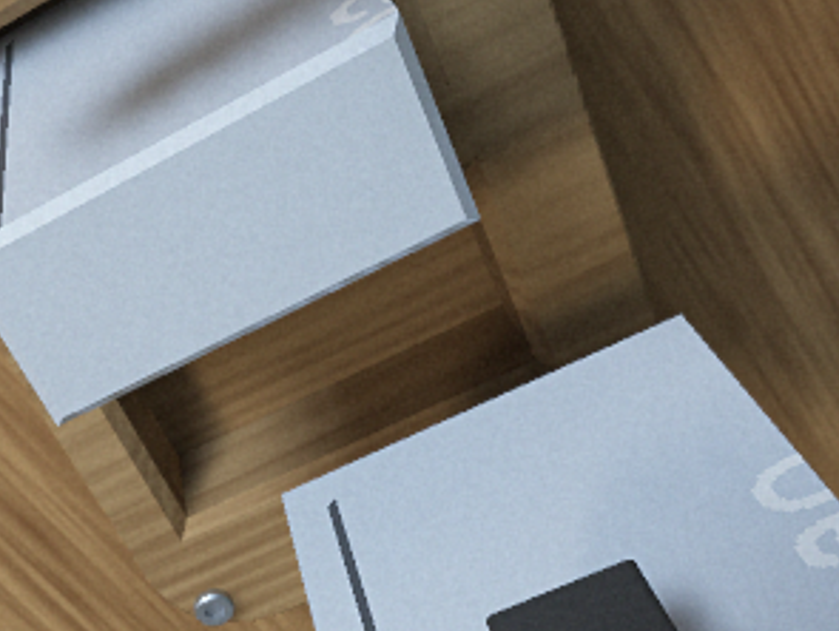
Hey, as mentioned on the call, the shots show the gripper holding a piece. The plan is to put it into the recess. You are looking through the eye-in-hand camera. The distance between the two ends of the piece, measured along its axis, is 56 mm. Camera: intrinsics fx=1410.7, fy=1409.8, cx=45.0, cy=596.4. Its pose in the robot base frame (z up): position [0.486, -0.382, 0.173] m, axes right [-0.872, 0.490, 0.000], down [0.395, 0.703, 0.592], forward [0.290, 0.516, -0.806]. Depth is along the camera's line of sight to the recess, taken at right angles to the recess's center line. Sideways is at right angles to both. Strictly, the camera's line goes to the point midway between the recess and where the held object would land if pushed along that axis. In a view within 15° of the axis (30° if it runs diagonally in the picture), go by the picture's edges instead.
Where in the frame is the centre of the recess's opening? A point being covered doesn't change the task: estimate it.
(316, 366)
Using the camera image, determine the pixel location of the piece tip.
(501, 475)
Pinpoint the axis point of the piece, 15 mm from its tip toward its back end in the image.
(550, 573)
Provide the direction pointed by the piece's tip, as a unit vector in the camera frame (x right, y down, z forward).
[0.00, -0.59, 0.81]
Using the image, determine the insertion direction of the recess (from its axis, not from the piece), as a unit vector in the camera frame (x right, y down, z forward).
[0.00, -0.59, 0.81]
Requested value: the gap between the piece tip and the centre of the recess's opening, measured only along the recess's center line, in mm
32 mm
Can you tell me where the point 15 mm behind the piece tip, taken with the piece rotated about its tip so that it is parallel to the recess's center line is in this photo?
(550, 573)
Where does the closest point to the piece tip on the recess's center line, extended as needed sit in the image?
(370, 527)
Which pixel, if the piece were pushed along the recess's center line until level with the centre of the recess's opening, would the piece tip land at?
(423, 320)
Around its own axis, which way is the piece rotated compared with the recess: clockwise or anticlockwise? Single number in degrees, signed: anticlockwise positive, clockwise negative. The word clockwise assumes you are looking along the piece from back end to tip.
0
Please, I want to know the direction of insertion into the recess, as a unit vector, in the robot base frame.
[0.00, 0.00, -1.00]
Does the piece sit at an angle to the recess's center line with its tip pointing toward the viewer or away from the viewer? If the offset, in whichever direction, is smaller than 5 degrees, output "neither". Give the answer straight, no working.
neither
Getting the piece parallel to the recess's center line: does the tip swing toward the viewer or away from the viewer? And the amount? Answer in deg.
0 degrees
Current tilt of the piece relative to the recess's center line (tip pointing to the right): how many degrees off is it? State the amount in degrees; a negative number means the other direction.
0
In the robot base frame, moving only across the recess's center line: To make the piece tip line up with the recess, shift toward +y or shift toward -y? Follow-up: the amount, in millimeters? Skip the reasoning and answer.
0 mm
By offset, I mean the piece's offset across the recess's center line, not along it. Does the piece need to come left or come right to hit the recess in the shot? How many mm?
Left, 12 mm
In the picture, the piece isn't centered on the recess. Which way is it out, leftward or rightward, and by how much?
Rightward, 12 mm
